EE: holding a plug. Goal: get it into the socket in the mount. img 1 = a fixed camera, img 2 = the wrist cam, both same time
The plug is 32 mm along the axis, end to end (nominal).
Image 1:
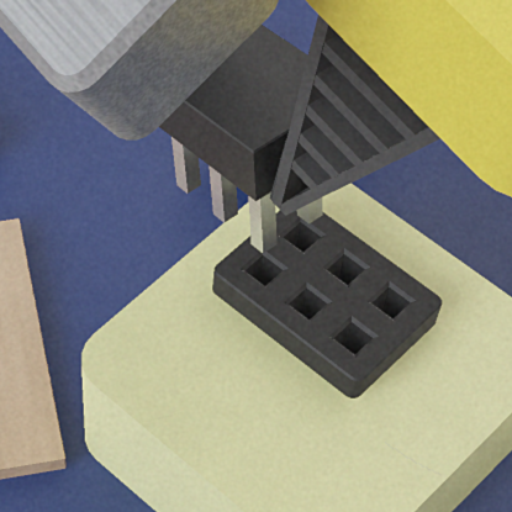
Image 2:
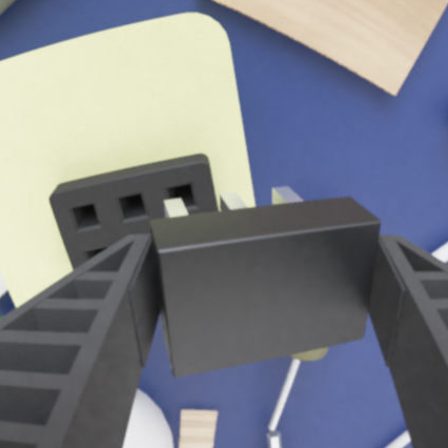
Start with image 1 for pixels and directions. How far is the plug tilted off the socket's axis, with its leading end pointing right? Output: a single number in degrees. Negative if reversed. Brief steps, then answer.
Leading end at (248, 199)
30 mm back along its center line: (241, 81)
If it were straight, that would be at (260, 97)
The difference has a component of 22.6 px left
At about 5.35 px/mm, that's 22.6 / 5.35 = 4.2 mm
Its rear end leans asin(4.2 / 30) = 8° that way, so its leading end points right
So: +8

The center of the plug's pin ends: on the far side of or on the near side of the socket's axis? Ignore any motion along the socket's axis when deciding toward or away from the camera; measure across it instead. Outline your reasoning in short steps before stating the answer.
Image 1: leading end at (248, 199), socket at (327, 284)
Image 2: leading end at (228, 225), socket at (138, 229)
Let g be the gap along the axis, d the offset away from image 1's camera, and s the offset to the right in image 1
s ≈ -18.8 mm
In image 1 it looks 13.8 mm out along the axis: 0.59 g + 0.81 d + 0.04 s = 13.8
In image 2 it looks 19.1 mm across the axis (right is positive): 0.87 d - 0.49 s = 19.1
Solving: g = 9.1 mm, d = 11.4 mm
So: far side

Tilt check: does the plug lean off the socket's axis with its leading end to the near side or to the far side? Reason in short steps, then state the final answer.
If it were straight, the plug would be seen about 39° from end-on
It's seen about 47° from end-on
Its rear end leans 47 - 39 = 8° to the far side, so its leading end points to the near side
So: near side

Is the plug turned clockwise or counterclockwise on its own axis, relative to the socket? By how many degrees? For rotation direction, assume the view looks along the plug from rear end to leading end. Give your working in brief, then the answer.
Across its leading end, its midline runs from (218, 218) to (277, 181)
Matched to the socket, that would run from (222, 221) to (273, 179)
So it's rolled about 8° clockwise
So: clockwise, 8°

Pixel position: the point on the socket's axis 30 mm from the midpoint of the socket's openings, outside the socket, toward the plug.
(347, 190)

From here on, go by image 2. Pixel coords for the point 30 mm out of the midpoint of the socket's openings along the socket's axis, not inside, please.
(122, 297)

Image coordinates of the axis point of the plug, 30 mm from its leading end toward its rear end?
(272, 296)

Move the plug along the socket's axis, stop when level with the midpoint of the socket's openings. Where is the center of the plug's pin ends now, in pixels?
(226, 209)

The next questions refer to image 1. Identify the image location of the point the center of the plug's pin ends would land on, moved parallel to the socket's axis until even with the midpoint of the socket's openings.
(245, 227)

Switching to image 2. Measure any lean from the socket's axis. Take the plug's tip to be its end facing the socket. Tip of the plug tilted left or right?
Left

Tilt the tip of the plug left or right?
Right

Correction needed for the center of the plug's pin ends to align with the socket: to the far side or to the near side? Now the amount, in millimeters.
far side, 6.7 mm
